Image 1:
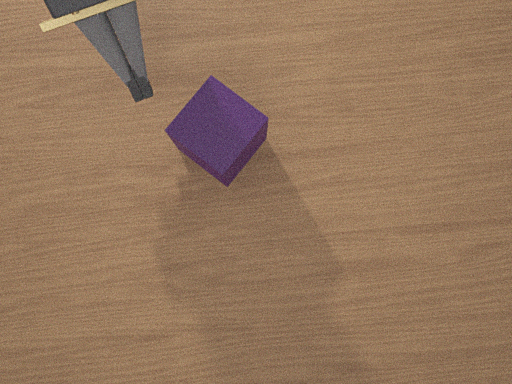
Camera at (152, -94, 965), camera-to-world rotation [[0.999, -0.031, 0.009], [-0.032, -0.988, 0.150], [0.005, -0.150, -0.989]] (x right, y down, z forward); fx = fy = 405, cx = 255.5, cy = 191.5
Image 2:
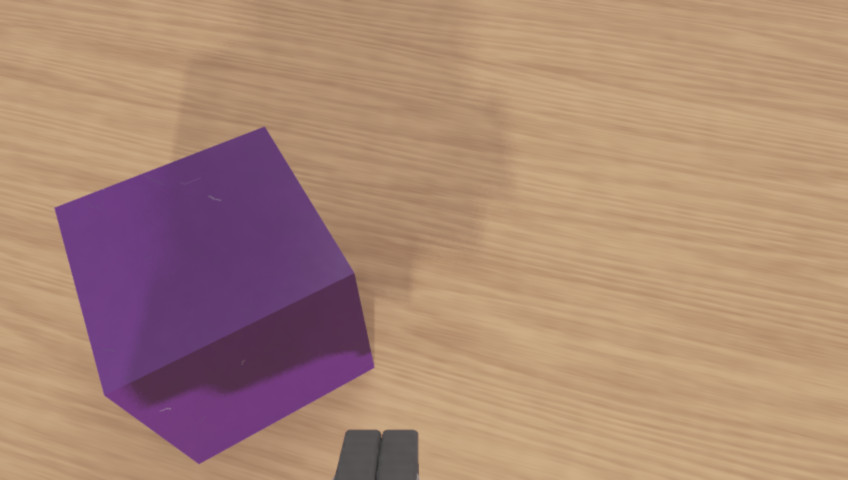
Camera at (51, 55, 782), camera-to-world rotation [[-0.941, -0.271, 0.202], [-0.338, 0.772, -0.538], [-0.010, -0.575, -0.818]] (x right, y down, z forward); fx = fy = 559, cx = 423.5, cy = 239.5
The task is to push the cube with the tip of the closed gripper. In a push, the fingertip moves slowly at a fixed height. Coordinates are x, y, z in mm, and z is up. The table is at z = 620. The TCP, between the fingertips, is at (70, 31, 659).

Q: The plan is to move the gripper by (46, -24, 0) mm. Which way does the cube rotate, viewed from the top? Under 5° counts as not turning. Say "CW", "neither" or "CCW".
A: neither
